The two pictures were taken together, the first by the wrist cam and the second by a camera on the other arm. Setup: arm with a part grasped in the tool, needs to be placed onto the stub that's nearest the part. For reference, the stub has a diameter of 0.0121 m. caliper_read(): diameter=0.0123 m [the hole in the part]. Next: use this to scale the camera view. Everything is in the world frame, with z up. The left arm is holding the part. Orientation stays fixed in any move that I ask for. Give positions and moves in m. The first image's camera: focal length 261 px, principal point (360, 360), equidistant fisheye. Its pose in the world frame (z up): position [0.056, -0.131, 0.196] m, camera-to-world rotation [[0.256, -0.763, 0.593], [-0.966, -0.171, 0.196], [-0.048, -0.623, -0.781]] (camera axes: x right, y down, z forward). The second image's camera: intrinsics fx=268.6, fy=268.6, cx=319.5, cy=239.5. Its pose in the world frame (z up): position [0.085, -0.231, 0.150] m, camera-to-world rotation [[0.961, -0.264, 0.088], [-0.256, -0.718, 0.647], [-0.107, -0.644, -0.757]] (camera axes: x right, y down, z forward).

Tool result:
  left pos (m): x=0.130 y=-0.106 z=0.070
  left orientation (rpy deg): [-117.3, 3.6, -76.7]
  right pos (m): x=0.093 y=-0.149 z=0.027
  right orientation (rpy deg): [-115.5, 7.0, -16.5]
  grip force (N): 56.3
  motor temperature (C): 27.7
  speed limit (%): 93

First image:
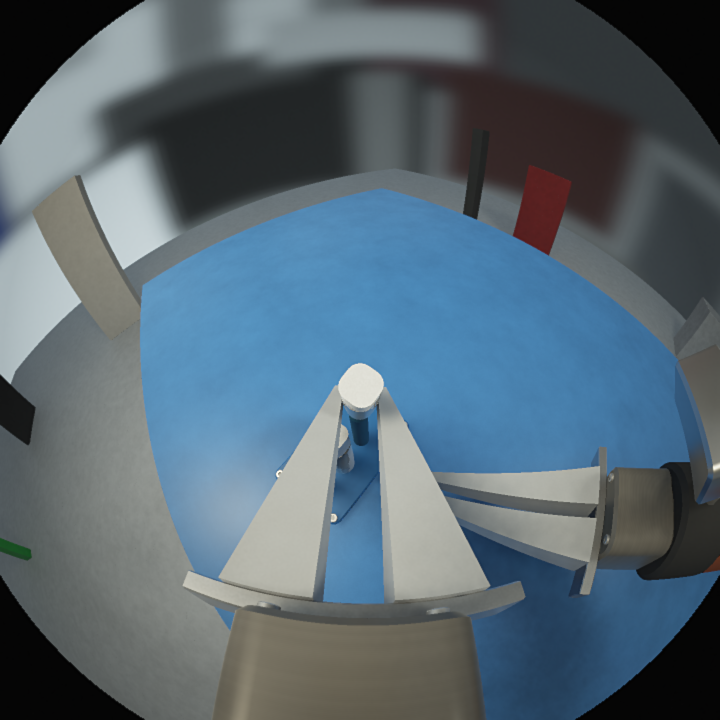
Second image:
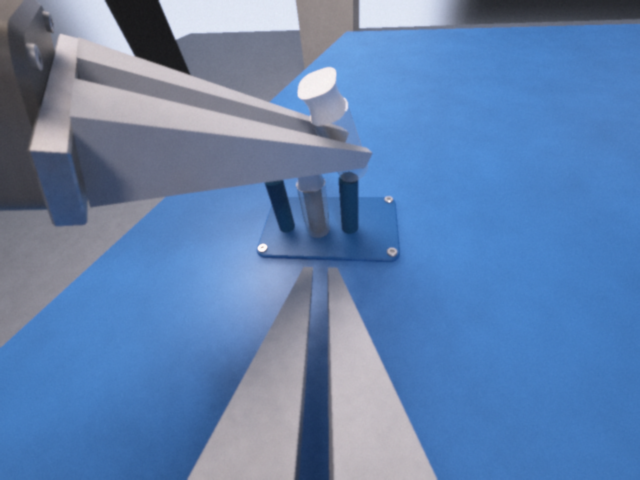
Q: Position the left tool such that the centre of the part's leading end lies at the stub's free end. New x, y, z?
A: x=0.127 y=-0.106 z=0.067
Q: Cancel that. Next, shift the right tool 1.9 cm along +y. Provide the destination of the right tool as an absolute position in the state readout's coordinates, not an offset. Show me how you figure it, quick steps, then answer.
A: Now at x=0.093 y=-0.149 z=0.027
Move by x=0.000 y=0.019 z=0.000
x: 0.093 + 0.000 = 0.093
y: -0.149 + 0.019 = -0.130
z: 0.027 + 0.000 = 0.027
So: x=0.093 y=-0.130 z=0.027
